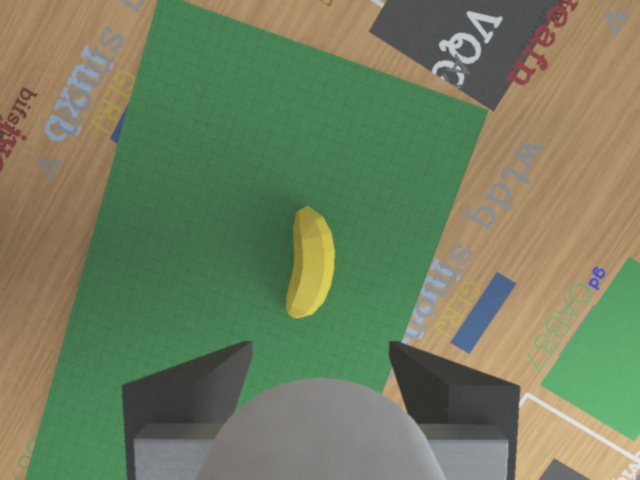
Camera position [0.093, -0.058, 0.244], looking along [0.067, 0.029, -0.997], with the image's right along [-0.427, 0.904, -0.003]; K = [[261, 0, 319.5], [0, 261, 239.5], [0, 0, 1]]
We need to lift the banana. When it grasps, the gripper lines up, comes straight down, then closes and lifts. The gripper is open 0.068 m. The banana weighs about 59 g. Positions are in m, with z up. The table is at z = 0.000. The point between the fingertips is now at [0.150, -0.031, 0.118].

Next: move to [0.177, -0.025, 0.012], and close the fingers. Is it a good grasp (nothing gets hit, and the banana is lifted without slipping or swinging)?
No.

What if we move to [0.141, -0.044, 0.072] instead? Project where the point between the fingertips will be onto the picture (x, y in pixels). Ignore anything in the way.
[309, 295]

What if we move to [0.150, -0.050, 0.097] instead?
[290, 317]
